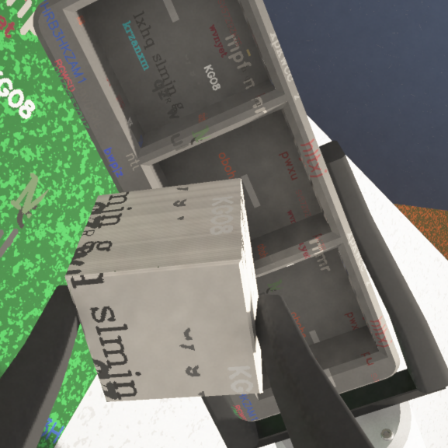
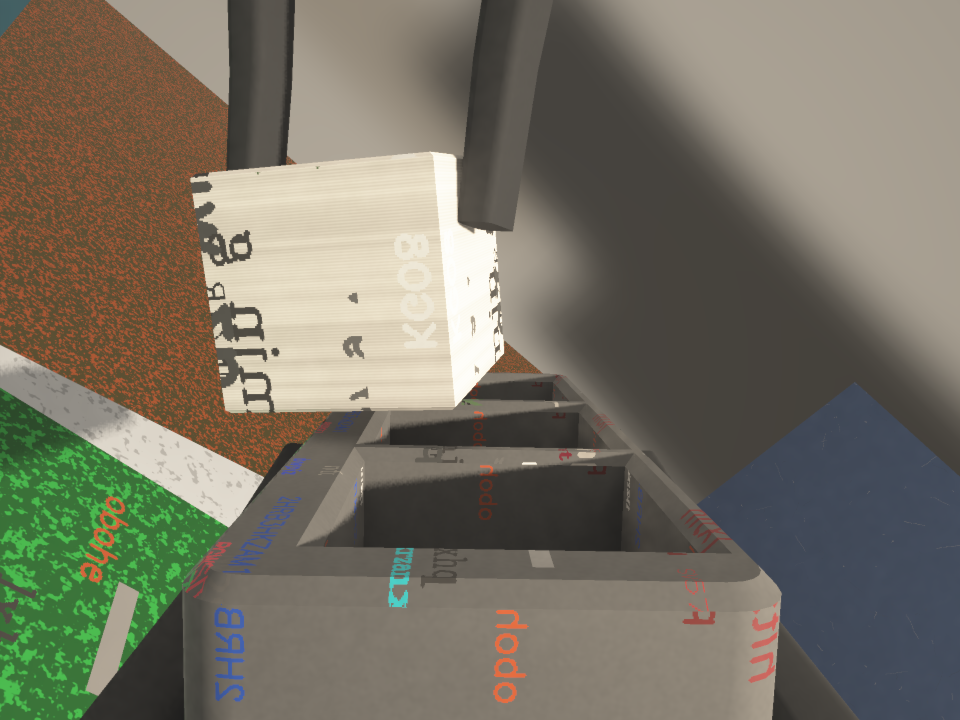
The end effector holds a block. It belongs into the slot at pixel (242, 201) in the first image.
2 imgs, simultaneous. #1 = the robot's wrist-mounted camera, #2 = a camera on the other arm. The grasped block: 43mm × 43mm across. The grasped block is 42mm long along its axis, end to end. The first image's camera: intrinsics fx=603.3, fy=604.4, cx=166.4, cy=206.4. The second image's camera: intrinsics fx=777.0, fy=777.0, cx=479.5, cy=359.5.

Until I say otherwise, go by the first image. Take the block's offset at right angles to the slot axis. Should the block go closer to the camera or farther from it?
Closer
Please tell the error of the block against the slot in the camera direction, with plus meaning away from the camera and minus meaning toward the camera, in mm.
+10 mm
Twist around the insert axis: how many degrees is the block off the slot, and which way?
15°, clockwise
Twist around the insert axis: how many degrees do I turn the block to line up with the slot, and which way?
15°, counterclockwise
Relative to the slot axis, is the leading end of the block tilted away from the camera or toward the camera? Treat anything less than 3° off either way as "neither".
Toward
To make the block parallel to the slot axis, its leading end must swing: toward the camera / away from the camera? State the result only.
Away
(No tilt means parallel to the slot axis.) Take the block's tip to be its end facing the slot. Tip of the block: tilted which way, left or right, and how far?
4° to the right
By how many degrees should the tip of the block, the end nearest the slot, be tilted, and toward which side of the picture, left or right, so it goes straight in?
4° to the left
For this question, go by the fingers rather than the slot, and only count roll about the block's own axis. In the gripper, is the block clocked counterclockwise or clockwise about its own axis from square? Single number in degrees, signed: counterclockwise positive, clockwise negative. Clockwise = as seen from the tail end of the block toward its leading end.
14
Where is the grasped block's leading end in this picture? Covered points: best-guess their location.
[181, 246]
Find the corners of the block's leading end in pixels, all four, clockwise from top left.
[101, 196], [238, 179], [255, 292], [131, 304]
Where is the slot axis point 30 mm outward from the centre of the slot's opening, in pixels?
[250, 243]
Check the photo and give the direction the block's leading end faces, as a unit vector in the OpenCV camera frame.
[0.10, -0.50, 0.86]
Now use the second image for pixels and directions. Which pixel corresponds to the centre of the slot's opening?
[489, 420]
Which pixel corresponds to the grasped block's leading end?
[379, 382]
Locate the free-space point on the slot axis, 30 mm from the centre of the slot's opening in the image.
[493, 274]
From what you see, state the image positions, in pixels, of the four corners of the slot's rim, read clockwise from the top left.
[390, 400], [579, 404], [618, 446], [368, 441]
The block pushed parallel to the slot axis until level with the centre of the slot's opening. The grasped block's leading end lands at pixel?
[378, 420]
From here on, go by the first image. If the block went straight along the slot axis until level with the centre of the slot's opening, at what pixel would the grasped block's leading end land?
[181, 235]
